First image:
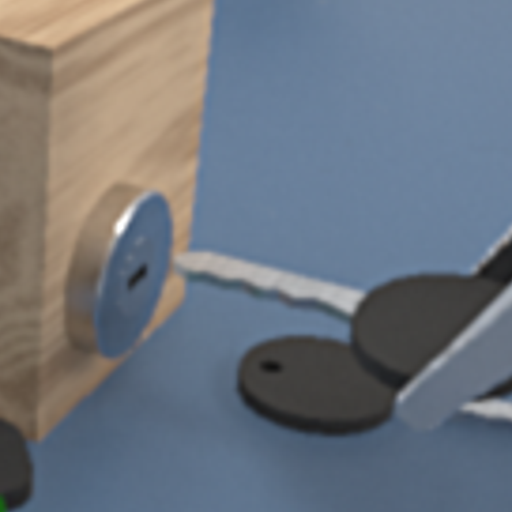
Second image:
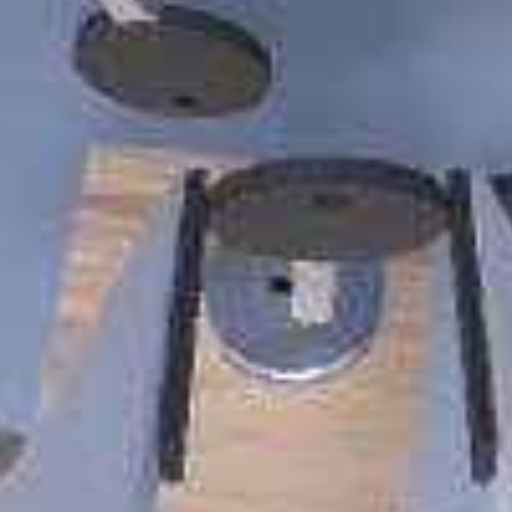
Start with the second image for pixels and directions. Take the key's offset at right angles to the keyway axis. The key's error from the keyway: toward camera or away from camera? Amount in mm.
Toward camera, 7 mm.
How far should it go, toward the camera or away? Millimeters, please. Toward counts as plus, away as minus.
-7 mm
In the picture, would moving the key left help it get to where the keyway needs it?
Yes
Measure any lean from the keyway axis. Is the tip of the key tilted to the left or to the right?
The tip is tilted to the left.
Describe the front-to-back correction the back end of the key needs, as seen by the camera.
Leaning away from the camera
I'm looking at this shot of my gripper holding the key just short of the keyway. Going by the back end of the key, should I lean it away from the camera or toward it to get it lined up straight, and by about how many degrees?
Away from the camera, 3°
